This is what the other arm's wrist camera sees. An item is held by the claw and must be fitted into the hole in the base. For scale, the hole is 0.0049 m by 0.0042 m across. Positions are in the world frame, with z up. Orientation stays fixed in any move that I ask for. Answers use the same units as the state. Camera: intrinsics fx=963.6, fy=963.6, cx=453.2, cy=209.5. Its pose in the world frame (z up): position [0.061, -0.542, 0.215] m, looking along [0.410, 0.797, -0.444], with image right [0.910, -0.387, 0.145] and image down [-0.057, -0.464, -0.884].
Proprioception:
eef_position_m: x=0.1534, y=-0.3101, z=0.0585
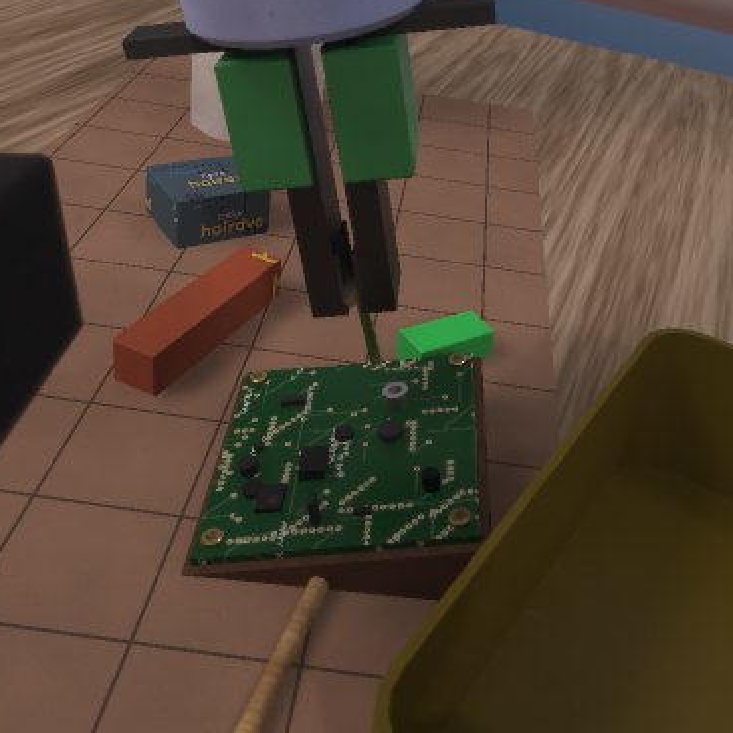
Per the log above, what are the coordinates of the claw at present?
x=0.1534, y=-0.3101, z=0.0585
